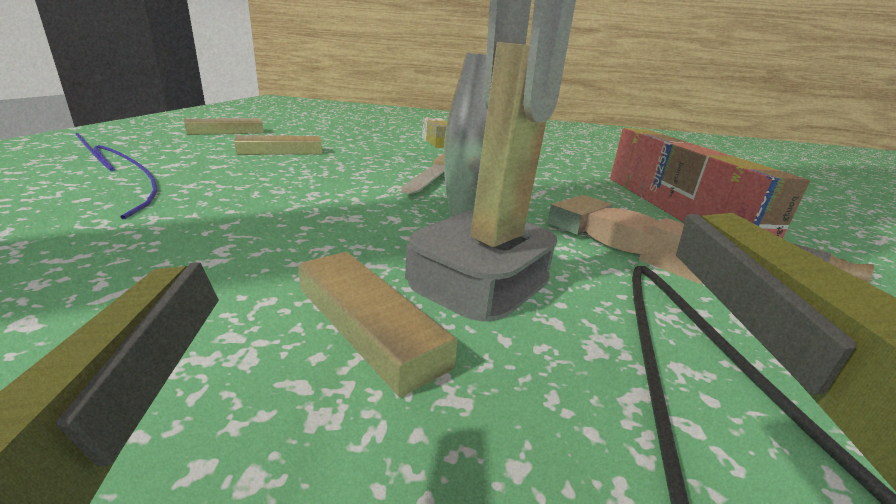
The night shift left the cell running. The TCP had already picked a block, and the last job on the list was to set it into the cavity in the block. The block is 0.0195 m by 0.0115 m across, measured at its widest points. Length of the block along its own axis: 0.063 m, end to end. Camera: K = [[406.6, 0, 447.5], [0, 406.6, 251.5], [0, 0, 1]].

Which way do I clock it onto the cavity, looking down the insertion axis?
Counterclockwise
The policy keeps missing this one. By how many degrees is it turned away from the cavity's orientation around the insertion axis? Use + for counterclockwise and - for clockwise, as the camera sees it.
-6°
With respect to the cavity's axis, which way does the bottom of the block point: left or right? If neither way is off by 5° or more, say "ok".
ok
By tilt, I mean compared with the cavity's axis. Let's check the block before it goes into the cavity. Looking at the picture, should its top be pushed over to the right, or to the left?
Left
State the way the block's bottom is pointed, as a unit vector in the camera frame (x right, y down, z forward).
[-0.10, 0.89, 0.45]
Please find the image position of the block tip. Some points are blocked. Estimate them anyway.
[497, 235]
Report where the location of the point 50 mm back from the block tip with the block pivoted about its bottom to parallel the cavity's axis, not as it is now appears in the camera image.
[517, 90]
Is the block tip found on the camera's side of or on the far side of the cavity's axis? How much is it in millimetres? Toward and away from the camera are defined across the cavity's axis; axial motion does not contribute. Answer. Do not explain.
camera's side, 7 mm
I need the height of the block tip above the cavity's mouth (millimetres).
4 mm
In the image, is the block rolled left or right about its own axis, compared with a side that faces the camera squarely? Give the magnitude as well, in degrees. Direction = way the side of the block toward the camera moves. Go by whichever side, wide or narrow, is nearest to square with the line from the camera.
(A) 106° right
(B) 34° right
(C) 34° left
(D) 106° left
C
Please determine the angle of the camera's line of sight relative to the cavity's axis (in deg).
67°
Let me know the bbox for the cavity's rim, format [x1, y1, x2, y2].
[476, 226, 531, 250]
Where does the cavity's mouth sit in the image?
[504, 237]
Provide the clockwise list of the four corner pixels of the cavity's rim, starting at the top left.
[476, 239], [504, 226], [531, 235], [505, 250]
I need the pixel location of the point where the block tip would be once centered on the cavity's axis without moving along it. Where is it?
[506, 228]
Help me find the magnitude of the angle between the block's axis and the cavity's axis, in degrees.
2°
